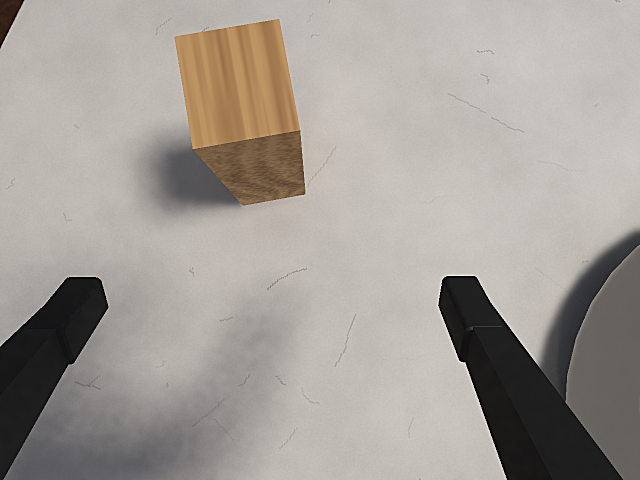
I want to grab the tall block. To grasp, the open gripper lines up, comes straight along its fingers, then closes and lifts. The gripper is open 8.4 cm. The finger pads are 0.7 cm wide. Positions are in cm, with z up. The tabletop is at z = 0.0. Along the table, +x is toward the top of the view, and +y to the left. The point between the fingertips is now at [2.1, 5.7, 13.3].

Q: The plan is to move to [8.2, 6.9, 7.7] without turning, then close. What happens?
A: It's held firmly, and lifts cleanly.
